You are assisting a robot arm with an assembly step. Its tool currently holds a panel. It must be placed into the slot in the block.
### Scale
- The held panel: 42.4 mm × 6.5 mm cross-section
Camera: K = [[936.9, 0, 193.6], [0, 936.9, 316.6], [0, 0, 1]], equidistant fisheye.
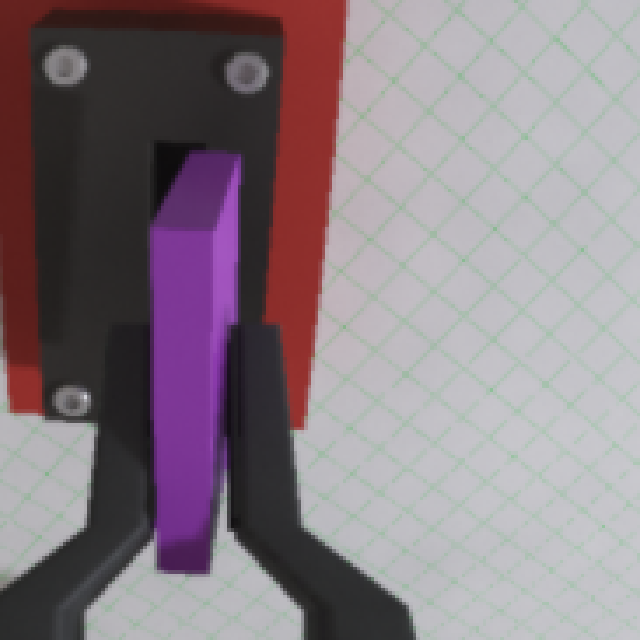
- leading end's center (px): x=213, y=299
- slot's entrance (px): x=174, y=274
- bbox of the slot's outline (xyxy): [147, 142, 206, 391]
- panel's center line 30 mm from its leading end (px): x=188, y=394
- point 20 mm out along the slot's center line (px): x=165, y=333
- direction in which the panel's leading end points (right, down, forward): [0.11, -0.38, 0.92]
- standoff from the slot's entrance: 18.2 mm
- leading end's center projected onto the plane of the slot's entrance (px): x=216, y=248
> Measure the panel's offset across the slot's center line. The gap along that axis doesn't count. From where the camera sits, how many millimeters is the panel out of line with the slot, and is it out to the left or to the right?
6.2 mm, to the right
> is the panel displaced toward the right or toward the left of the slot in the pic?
toward the right
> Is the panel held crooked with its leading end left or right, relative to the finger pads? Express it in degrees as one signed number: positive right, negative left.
6
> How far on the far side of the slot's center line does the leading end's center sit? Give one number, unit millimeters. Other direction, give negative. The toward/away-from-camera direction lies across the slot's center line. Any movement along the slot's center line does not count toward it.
-5.4
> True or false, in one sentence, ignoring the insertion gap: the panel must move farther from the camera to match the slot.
True, it must move farther from the camera.
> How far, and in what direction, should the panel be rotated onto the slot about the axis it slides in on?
2 degrees clockwise
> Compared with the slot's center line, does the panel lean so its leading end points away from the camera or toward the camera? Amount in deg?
away, 5 degrees
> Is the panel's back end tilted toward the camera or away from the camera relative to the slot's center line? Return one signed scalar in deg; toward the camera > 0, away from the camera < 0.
5
